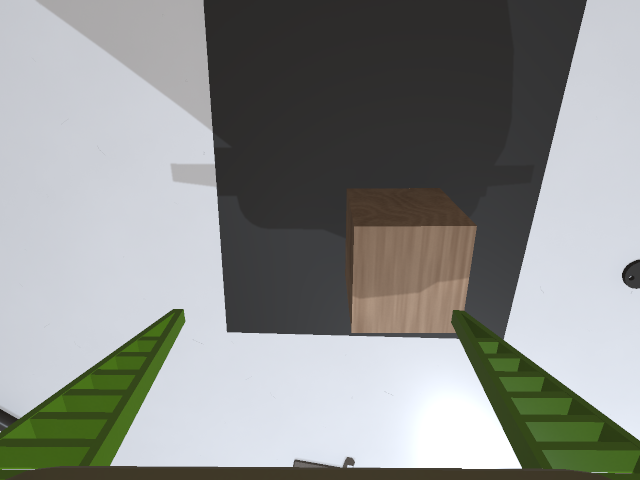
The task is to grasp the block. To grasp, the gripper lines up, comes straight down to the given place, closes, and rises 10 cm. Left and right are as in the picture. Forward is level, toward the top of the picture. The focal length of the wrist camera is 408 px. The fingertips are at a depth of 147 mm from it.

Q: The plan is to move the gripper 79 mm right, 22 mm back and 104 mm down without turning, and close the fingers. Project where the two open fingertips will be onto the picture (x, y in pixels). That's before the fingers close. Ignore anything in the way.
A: [370, 251] and [527, 251]

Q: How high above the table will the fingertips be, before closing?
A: 33 mm

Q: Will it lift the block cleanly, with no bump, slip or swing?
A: No

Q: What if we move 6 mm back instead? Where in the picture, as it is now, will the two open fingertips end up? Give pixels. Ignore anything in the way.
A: [186, 328] and [449, 329]
